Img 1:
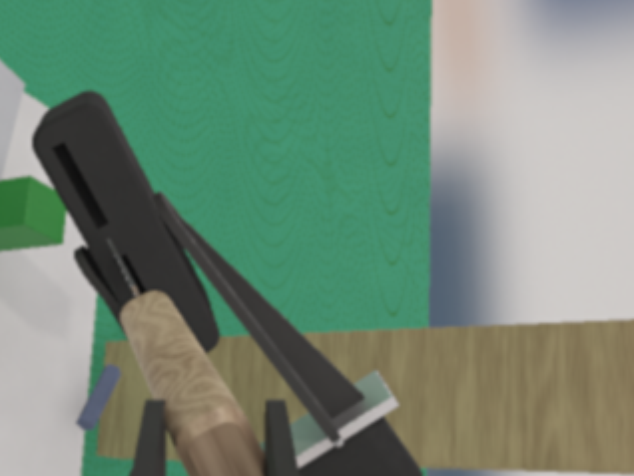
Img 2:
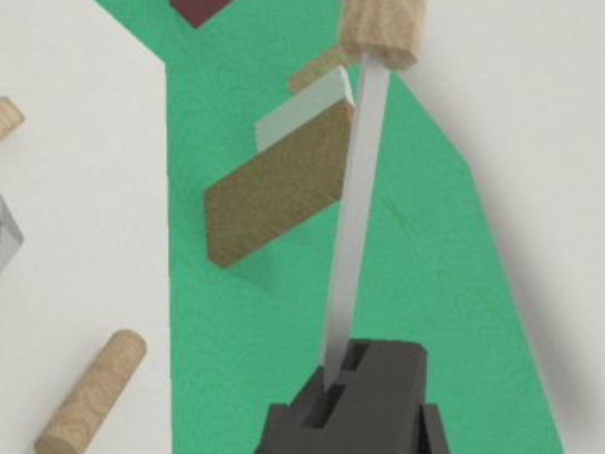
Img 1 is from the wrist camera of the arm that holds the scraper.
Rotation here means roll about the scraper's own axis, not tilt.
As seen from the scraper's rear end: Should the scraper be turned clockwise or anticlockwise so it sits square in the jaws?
Clockwise
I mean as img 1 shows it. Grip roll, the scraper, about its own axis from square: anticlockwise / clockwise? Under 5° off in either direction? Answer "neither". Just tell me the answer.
Anticlockwise
